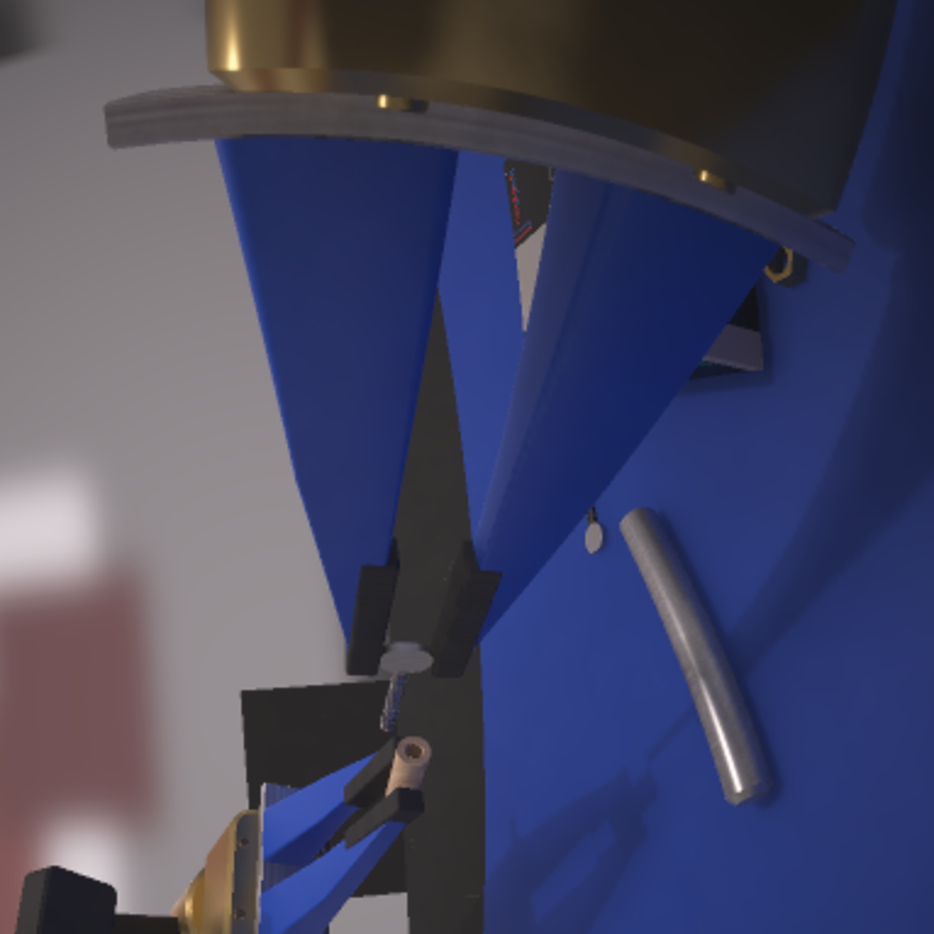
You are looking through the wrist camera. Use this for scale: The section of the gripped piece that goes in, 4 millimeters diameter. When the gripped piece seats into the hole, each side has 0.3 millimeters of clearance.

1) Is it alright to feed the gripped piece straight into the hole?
Not yet. Tilt the gripped piece's rear end 2° to the left, pivoting on its tip. Shift the gripped piece 9.1 mm to the right and 5.7 mm toward the viewer. Then slide it straight in.
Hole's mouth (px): [414, 750]
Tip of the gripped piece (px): [386, 725]
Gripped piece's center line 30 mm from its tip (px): [403, 665]
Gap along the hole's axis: 0.2 mm
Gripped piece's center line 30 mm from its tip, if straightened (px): [399, 661]
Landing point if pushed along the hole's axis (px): [386, 726]
